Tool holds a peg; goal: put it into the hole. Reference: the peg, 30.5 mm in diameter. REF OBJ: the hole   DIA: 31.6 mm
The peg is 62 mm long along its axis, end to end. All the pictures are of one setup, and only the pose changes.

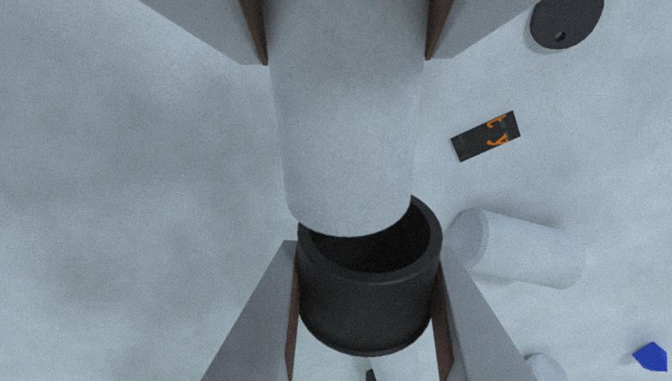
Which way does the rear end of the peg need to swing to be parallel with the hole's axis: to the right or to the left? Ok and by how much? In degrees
Right, 2 degrees

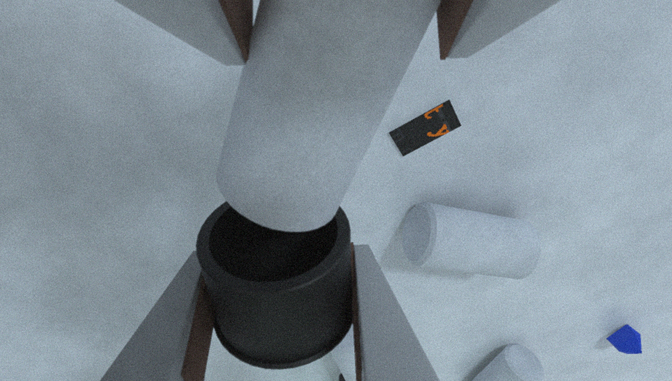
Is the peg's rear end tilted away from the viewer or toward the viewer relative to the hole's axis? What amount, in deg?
Toward, 5 degrees
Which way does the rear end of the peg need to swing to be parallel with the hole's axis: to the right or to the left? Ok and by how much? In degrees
Left, 21 degrees

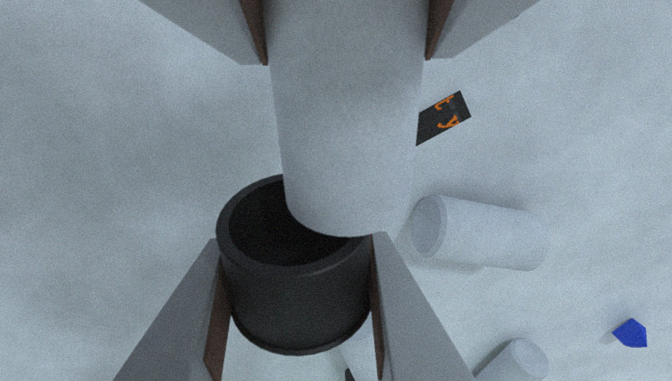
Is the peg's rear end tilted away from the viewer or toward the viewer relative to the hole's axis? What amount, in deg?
0 degrees
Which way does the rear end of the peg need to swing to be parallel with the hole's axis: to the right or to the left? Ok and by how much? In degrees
0 degrees

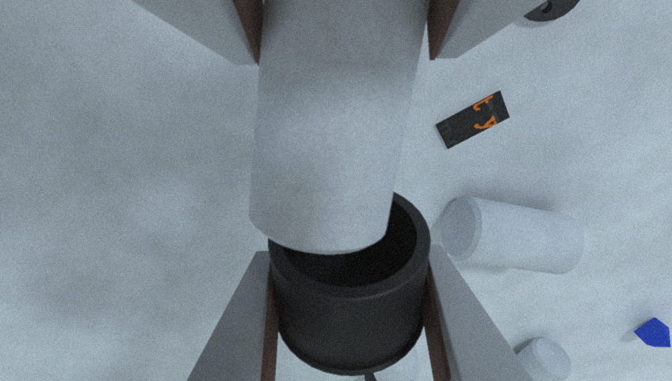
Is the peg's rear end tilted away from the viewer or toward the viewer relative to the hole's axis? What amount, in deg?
Away, 20 degrees
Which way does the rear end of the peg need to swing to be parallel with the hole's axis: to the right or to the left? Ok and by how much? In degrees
Left, 10 degrees

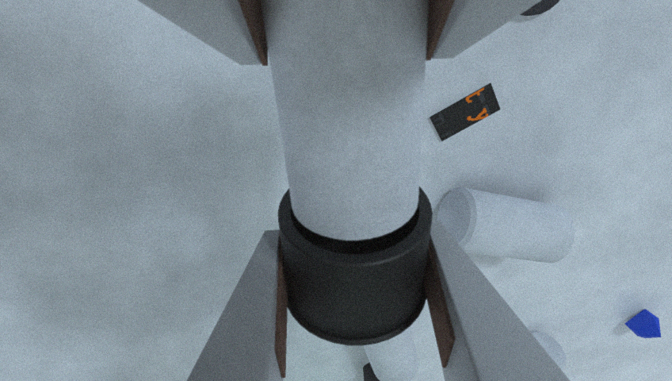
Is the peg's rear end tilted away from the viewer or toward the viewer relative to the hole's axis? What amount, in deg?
Away, 3 degrees
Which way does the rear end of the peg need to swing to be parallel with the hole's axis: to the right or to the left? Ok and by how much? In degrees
Right, 2 degrees

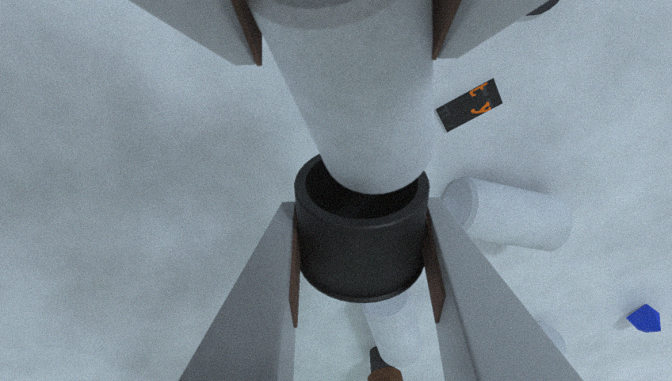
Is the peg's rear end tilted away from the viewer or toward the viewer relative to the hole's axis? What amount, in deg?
Toward, 27 degrees
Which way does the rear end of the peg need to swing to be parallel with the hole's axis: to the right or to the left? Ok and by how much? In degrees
Right, 8 degrees

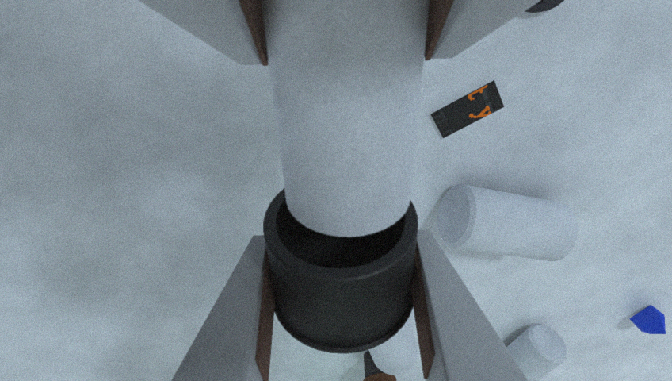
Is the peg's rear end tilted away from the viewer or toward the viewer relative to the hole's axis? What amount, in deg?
Away, 3 degrees
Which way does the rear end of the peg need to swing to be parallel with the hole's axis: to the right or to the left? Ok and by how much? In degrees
0 degrees

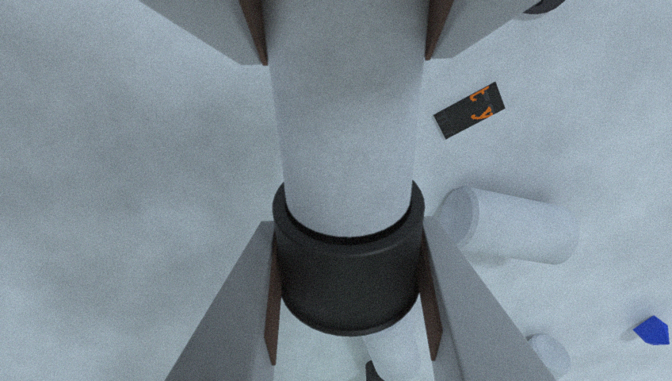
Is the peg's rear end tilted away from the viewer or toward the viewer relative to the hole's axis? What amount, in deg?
0 degrees
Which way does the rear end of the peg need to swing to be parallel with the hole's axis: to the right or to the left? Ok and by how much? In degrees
0 degrees
